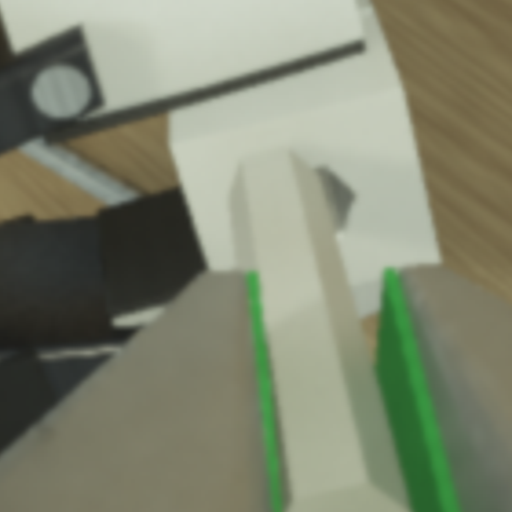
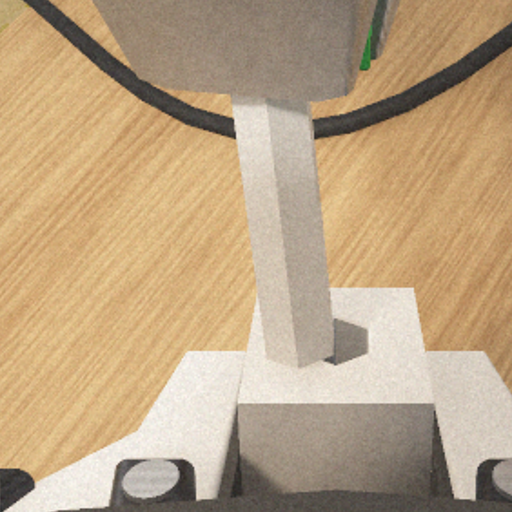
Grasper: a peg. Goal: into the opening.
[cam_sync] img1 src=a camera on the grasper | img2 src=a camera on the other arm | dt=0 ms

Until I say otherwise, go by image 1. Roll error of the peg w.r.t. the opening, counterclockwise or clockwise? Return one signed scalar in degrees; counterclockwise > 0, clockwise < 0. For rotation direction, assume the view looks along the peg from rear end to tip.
-1
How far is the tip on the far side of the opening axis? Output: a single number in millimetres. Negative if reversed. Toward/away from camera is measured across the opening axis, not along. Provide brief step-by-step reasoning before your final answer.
Image 1: tip at [273, 186], opening at [310, 207]
Image 2: tip at [301, 345], opening at [335, 338]
Let g be the gap along the axis, d the offset away from image 1's camera, and s the offset to the right in image 1
s ≈ -2.7 mm
In image 1 it looks -2.3 mm out along the axis: 0.54 g + 0.84 d + 0.02 s = -2.3
In image 2 it looks -0.7 mm out along the axis: 0.8 g - 0.06 d + 0.59 s = -0.7
Solving: g = 0.9 mm, d = -3.2 mm
Answer: -3.2
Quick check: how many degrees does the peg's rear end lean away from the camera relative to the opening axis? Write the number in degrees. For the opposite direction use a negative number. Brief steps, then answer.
If it were straight, the peg would be seen about 31° from end-on
It's seen about 26° from end-on
Its rear end leans 31 - 26 = 5° closer to the camera, so its tip points farther from the camera
Answer: -5
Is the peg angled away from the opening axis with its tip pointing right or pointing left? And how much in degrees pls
left, 2°
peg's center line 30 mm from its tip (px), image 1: [315, 399]
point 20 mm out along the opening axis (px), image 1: [336, 357]
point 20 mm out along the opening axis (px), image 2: [335, 160]
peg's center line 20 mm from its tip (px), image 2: [279, 159]
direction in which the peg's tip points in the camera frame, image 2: [0.09, 0.95, 0.29]
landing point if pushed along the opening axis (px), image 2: [301, 353]
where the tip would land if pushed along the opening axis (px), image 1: [272, 180]
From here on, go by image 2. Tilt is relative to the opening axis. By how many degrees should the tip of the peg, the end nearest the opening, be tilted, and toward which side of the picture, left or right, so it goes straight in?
5° to the left
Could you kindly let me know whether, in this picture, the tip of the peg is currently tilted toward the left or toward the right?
The tip is tilted toward the right.
